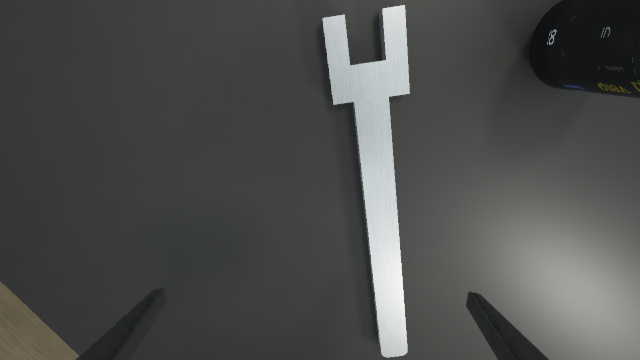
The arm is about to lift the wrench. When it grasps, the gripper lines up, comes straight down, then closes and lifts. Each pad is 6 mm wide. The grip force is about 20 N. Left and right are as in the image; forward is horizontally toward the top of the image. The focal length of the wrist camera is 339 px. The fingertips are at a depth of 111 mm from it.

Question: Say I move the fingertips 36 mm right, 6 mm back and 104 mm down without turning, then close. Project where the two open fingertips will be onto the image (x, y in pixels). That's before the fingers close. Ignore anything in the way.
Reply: (296, 194) and (454, 196)

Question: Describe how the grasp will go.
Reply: It's held firmly, and lifts cleanly.
